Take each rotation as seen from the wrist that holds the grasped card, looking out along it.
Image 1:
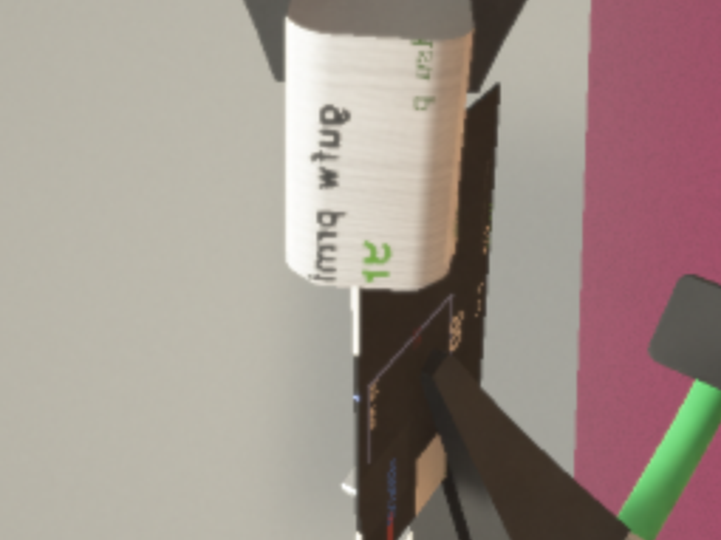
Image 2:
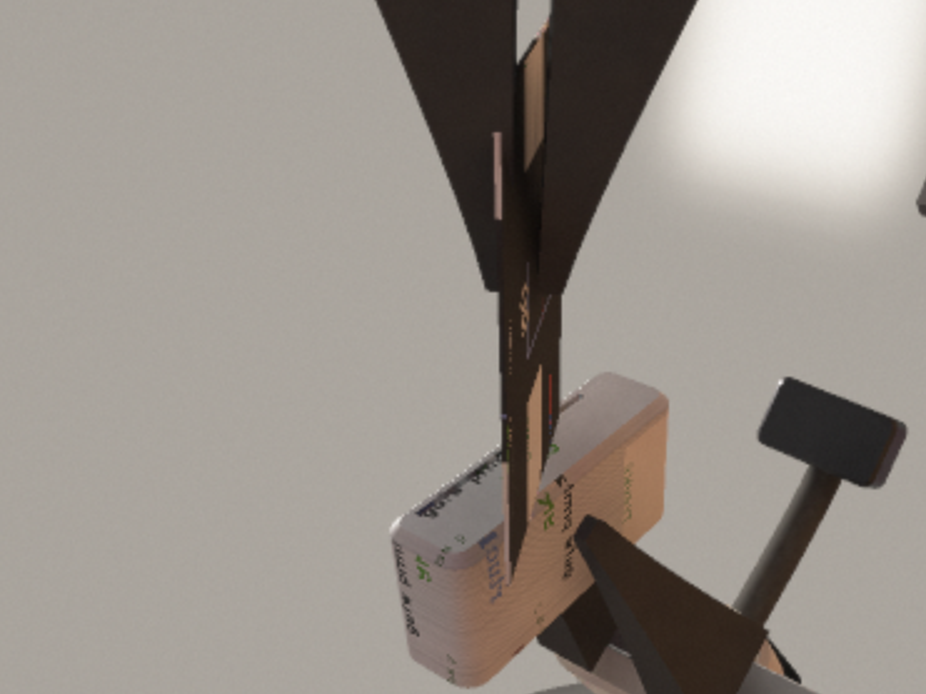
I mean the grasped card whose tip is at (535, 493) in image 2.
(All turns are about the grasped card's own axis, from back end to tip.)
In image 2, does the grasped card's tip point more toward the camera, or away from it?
away

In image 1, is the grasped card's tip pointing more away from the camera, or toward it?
toward

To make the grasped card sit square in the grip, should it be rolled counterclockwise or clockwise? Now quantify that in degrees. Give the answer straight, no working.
10° counterclockwise
